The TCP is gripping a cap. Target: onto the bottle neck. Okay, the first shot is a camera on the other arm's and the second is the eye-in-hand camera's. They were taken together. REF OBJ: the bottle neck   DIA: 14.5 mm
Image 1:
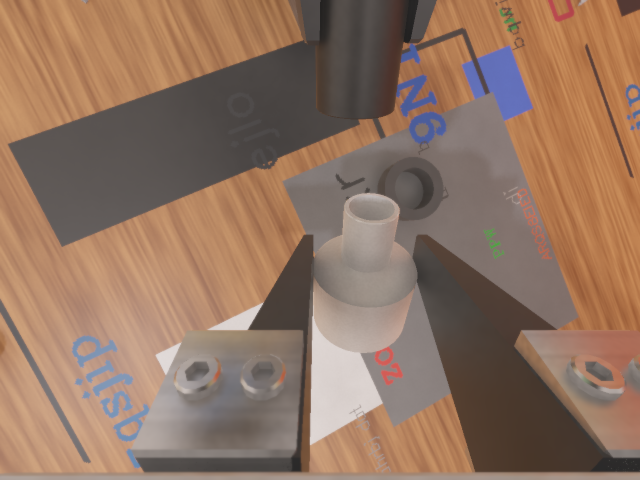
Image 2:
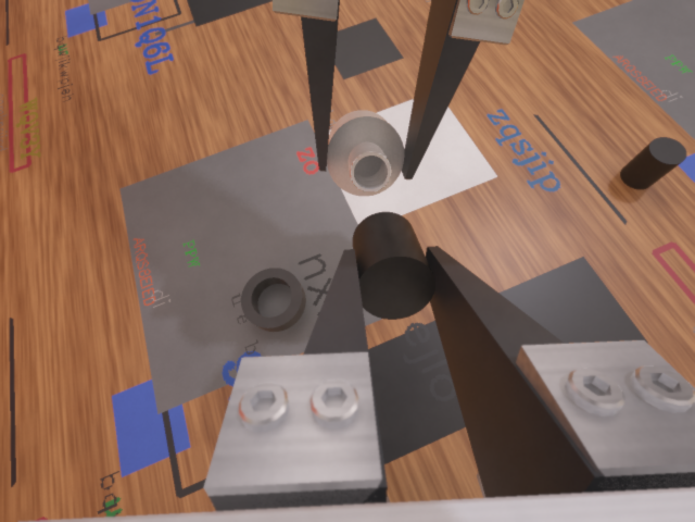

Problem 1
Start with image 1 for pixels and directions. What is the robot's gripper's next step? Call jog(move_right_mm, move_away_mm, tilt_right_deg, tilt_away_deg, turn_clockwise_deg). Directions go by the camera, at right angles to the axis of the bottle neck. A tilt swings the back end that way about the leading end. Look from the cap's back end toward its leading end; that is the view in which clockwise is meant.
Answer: jog(6.7, -15.1, 1, -3, 0)
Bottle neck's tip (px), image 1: [371, 207]
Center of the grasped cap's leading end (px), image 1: [354, 108]
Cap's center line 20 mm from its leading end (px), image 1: [360, 13]
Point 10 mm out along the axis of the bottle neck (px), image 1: [376, 172]
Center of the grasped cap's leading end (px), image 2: [383, 240]
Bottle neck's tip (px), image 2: [370, 172]
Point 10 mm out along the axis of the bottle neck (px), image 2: [373, 181]
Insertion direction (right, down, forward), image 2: [-0.04, -0.49, 0.87]
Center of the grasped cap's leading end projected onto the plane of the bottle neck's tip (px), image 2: [376, 216]
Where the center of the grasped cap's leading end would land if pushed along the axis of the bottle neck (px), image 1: [350, 177]
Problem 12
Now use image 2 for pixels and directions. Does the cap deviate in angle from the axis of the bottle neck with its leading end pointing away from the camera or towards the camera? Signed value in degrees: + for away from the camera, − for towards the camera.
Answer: -2.5
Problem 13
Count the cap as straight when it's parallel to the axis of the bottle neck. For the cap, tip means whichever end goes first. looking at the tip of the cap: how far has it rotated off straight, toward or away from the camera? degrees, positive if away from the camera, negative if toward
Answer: -2.5°
